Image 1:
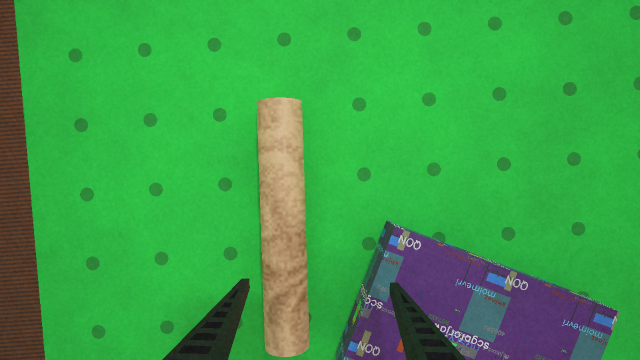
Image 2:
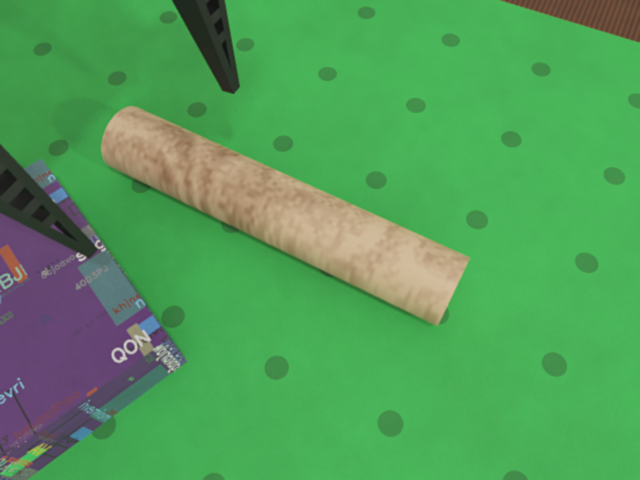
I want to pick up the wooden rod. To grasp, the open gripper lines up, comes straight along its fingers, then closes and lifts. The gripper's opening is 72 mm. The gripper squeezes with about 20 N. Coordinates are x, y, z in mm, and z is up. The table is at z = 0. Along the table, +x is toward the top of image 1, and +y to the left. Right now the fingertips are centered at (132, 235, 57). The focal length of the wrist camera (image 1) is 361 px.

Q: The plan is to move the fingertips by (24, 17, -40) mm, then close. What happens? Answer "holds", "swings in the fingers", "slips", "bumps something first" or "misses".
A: holds
